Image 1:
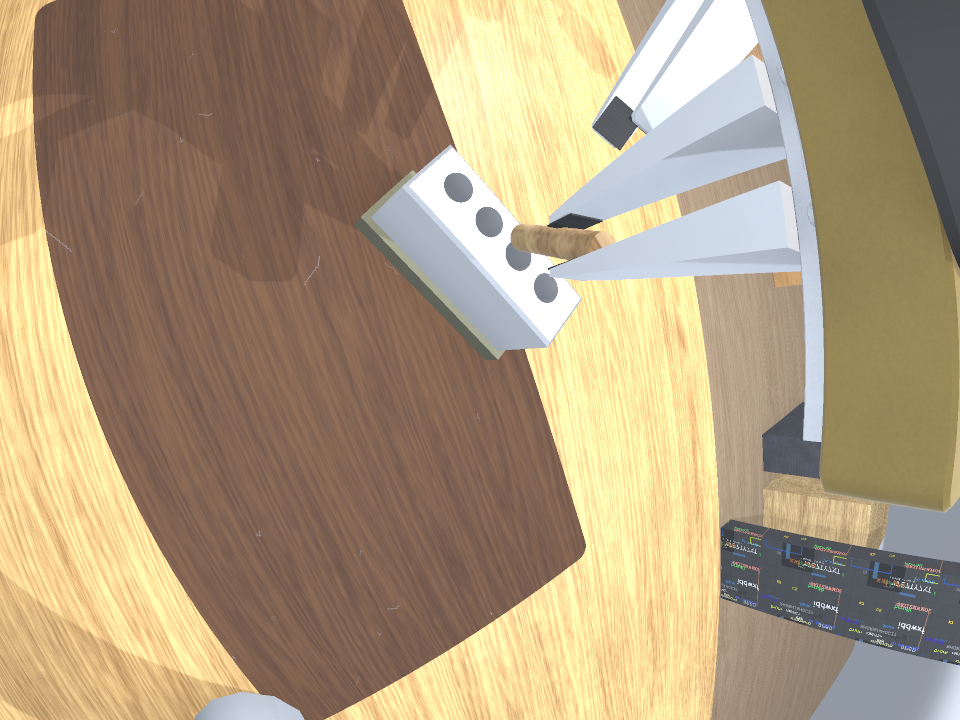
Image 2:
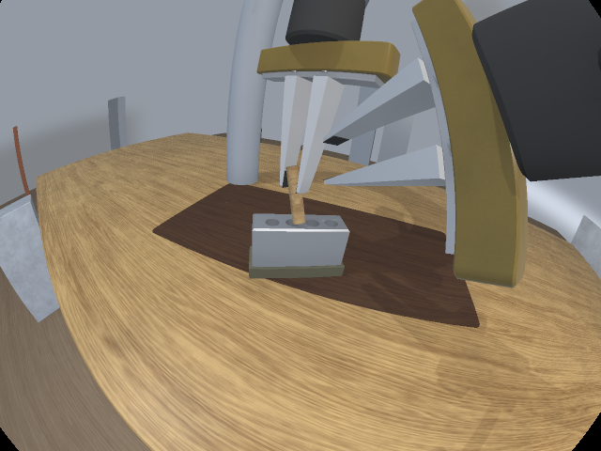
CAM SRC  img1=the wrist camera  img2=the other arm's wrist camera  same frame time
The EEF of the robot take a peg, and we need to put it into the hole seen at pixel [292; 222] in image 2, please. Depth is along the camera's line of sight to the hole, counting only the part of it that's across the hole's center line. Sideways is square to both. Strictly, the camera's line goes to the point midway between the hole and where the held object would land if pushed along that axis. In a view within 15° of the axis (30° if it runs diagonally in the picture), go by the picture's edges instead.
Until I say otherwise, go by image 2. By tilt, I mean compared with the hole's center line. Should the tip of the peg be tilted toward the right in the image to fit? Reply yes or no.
no
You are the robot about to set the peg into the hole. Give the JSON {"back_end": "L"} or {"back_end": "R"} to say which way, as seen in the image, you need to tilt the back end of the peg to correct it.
{"back_end": "R"}
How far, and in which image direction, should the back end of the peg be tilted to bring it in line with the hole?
13° to the right
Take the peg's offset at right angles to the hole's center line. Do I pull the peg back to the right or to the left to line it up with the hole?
left
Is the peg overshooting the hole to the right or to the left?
right
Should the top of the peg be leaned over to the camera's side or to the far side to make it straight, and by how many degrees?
To the camera's side, 12 degrees.
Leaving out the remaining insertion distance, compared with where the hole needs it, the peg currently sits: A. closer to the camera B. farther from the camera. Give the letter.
A
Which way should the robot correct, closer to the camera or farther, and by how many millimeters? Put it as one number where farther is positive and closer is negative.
+5 mm
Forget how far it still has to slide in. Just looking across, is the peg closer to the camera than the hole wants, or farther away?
closer
